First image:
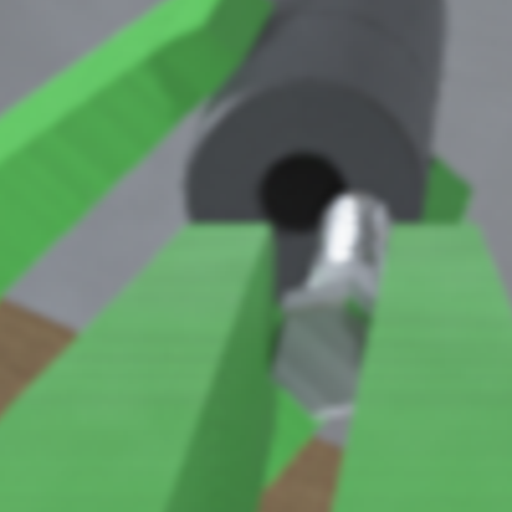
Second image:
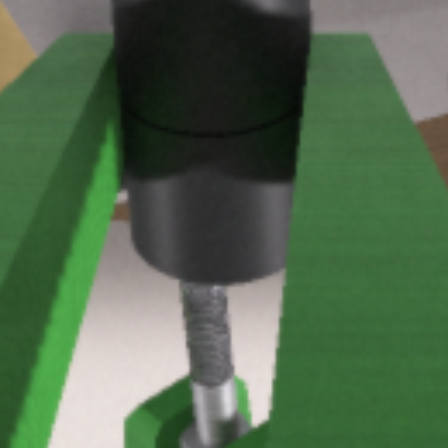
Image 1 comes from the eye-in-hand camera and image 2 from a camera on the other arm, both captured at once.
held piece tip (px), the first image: (359, 226)
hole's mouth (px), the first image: (303, 194)
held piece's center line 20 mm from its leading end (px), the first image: (333, 347)
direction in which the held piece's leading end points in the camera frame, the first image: [0.03, -0.34, 0.94]
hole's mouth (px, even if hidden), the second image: (223, 232)
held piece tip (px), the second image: (201, 276)
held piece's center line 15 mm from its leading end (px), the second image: (215, 405)
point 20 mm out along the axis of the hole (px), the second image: (233, 416)
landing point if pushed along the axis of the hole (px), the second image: (197, 209)
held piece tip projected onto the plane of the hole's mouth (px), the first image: (366, 186)
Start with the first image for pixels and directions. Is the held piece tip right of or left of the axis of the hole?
right
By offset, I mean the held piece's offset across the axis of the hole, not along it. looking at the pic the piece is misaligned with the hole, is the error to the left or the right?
to the right
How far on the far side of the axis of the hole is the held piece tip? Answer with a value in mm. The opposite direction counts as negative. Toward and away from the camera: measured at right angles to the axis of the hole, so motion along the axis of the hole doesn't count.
-1.4
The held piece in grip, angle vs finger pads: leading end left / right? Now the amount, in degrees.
0°
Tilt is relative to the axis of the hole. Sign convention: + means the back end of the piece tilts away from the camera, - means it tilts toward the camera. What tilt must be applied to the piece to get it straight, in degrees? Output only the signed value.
+2
